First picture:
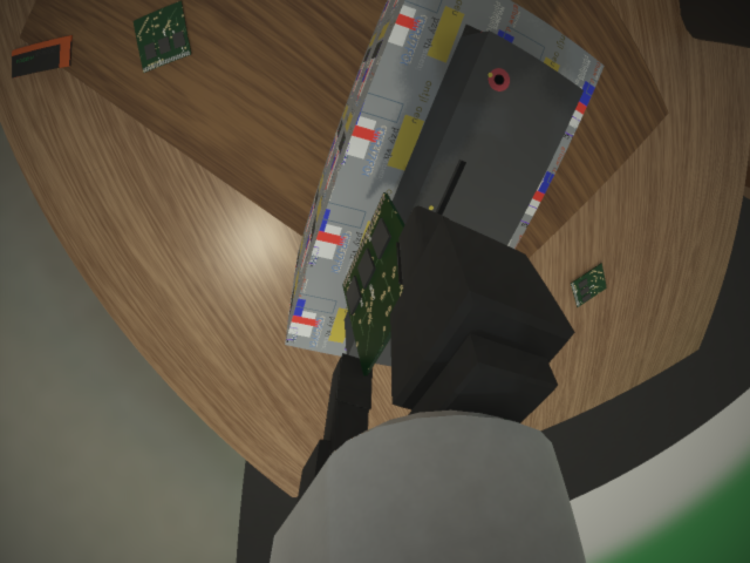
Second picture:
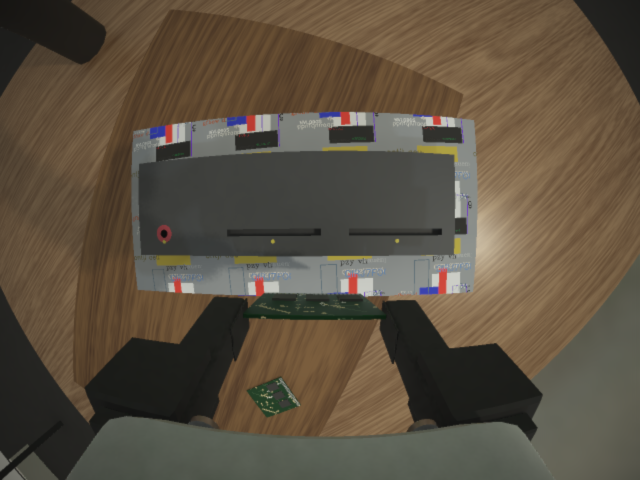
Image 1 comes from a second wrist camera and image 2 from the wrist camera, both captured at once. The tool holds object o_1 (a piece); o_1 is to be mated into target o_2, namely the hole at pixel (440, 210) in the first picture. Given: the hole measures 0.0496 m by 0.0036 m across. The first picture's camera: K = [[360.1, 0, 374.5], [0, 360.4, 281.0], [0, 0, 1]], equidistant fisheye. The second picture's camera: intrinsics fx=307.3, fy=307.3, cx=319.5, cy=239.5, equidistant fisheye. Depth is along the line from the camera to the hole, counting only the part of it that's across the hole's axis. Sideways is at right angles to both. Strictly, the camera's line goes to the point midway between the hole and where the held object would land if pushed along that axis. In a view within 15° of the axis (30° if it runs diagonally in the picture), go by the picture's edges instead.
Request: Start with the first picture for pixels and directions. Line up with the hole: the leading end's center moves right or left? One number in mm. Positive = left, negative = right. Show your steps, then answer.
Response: Leading end at [363, 241], hole at [440, 210]
Gap along the axis ≈ 9.7 mm
Pushed straight in, it lands at [361, 231]
Its miss has a component of 81.0 px left
Scale that way ≈ 2.26 px/mm
Offset = 81.0 / 2.26 = 35.8 mm
So: -35.8

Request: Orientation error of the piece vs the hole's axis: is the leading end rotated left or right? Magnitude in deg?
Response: Left, 3 degrees

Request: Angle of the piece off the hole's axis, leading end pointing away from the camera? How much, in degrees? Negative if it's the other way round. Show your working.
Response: If it were straight, the piece would be seen about 27° from end-on
It's seen about 35° from end-on
Its tail end leans 35 - 27 = 8° away from the camera, so its leading end points toward the camera
So: -8

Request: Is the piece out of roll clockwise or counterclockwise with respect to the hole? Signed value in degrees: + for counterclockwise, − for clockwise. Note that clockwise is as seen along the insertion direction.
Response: -1

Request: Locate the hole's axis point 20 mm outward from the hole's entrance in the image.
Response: [453, 229]

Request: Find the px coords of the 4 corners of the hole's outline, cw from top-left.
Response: [459, 159], [466, 162], [421, 258], [414, 256]

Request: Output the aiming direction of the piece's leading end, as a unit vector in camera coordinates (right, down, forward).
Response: [-0.21, -0.62, 0.75]

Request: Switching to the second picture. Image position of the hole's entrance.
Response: [272, 232]

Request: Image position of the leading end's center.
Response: [312, 294]

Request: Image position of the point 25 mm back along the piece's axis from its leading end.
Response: [313, 303]

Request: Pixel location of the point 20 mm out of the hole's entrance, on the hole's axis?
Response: [264, 236]

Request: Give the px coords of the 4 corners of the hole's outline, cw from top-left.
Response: [226, 229], [321, 228], [321, 235], [227, 236]

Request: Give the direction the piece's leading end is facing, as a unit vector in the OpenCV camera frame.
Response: [-0.04, 0.03, 1.00]

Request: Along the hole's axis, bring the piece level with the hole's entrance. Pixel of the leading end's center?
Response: [313, 289]

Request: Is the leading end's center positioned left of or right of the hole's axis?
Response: Right

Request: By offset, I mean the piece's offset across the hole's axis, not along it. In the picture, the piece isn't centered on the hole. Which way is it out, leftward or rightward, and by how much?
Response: Rightward, 20.9 mm
